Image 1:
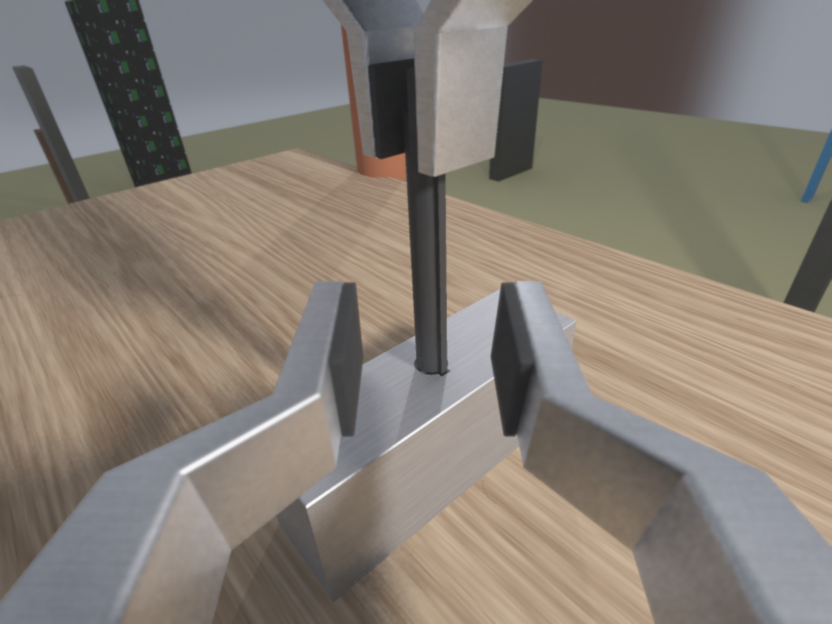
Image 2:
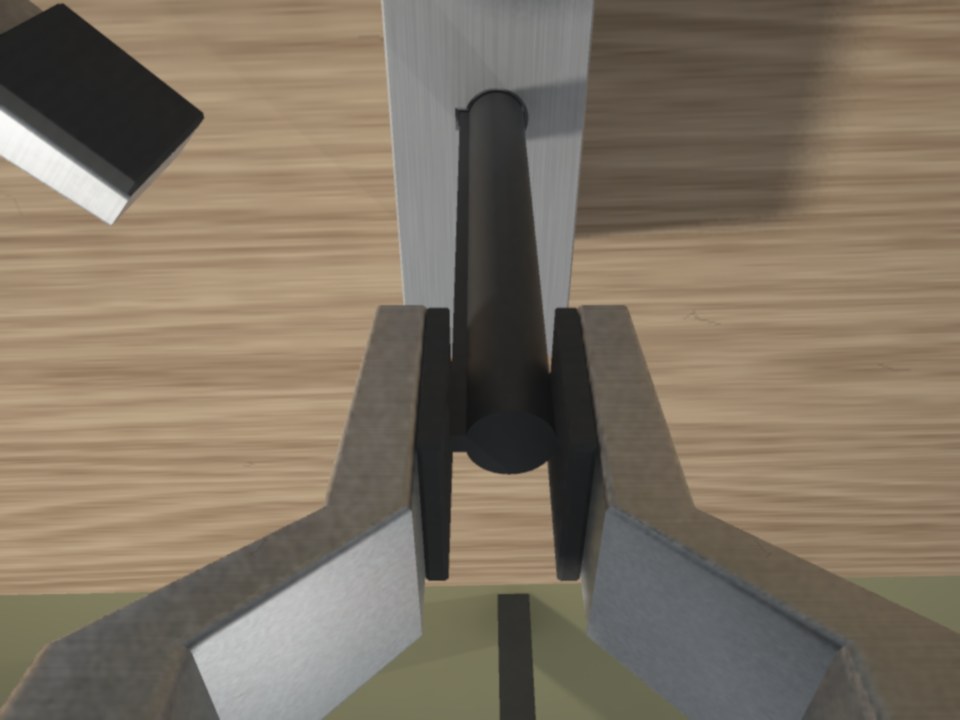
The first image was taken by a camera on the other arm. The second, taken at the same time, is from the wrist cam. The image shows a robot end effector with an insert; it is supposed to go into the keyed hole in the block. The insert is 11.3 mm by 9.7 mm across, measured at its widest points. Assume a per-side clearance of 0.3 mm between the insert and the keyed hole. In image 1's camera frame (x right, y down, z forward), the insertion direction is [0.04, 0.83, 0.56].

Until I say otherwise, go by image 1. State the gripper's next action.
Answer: It's lined up and straight, so guide it straight in.
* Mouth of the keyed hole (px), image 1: (431, 363)
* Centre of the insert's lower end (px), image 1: (431, 363)
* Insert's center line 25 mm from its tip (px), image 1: (429, 299)
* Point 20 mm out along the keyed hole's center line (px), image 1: (429, 313)
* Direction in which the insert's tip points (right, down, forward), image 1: [0.04, 0.83, 0.55]
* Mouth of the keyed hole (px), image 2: (496, 119)
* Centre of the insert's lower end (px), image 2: (496, 119)
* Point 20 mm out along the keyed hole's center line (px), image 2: (498, 173)
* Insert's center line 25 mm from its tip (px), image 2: (499, 189)
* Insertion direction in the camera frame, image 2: [0.00, -0.65, 0.76]
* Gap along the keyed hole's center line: 0.2 mm
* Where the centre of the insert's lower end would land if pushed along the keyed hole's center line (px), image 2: (496, 119)
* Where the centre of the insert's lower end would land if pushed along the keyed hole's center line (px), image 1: (431, 363)
